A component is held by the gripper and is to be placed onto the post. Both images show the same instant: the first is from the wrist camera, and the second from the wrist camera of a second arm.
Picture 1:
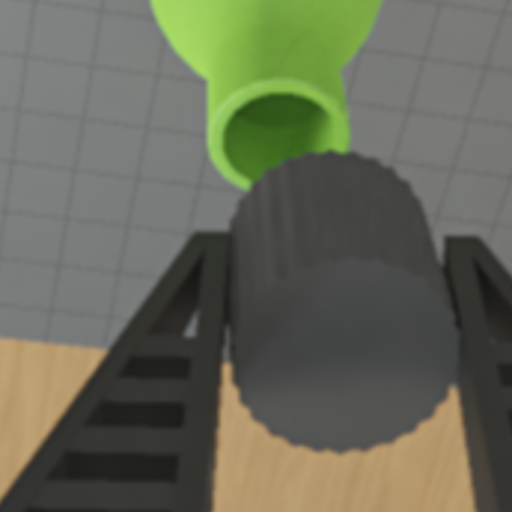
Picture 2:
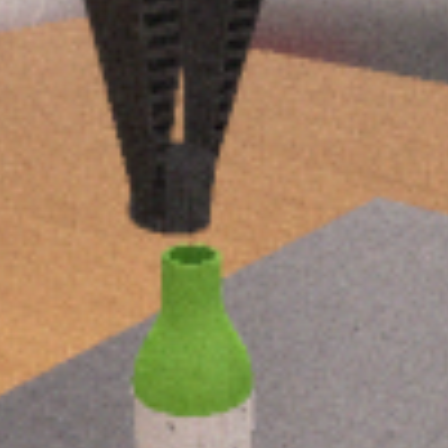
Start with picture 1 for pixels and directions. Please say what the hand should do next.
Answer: Swing the component's back end 7 degrees further from the camera, pivoting on its leading end. Shift the component 4.4 mm to the left and 4.8 mm nearer to the camera. Then guide it straight on.
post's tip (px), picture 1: [279, 140]
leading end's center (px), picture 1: [327, 238]
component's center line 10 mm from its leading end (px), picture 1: [337, 299]
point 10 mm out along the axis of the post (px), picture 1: [284, 198]
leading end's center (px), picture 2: [168, 218]
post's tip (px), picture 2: [191, 254]
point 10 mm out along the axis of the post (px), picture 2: [191, 220]
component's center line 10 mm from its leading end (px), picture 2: [172, 184]
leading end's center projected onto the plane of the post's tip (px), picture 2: [169, 257]
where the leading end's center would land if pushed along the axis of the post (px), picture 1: [319, 168]
